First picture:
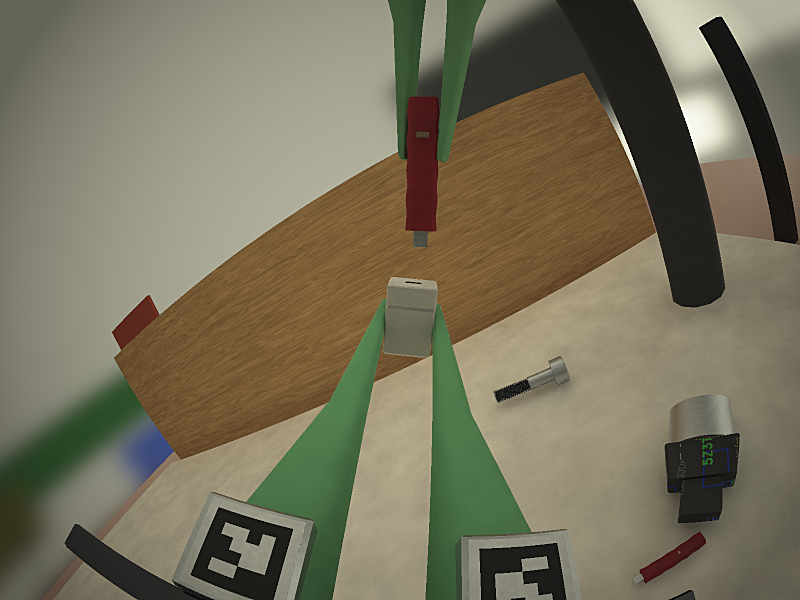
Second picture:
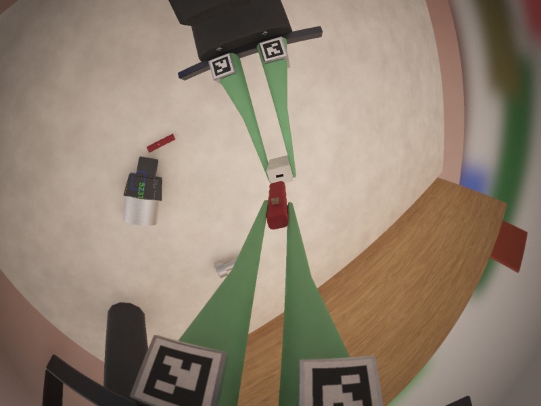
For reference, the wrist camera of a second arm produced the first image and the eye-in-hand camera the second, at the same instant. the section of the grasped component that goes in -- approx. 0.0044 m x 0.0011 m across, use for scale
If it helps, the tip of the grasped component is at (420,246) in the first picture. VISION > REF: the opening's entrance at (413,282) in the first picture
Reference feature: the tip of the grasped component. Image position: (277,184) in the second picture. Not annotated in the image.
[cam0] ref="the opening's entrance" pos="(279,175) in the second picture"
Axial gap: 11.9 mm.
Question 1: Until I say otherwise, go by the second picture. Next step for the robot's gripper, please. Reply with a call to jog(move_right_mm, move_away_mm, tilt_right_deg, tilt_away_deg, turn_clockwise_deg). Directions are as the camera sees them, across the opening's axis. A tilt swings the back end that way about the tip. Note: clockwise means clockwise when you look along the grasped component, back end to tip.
jog(0.9, -1.0, -2, 4, -2)
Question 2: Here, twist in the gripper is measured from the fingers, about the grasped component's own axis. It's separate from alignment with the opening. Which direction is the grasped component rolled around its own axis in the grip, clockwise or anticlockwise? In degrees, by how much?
Can't tell exactly from this view: probably between 6° anticlockwise and 46° anticlockwise. A closer look or another angle would help.
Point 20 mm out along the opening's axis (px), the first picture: (419,221)
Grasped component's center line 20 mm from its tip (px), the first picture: (422,184)
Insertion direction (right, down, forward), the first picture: [-0.08, 0.96, 0.28]
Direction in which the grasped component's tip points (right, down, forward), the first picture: [-0.02, 0.94, 0.33]
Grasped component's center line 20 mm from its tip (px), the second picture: (277,197)
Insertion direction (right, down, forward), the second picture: [0.07, -0.49, 0.87]
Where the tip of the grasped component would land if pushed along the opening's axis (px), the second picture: (278,177)
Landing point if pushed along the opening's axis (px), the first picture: (416,282)
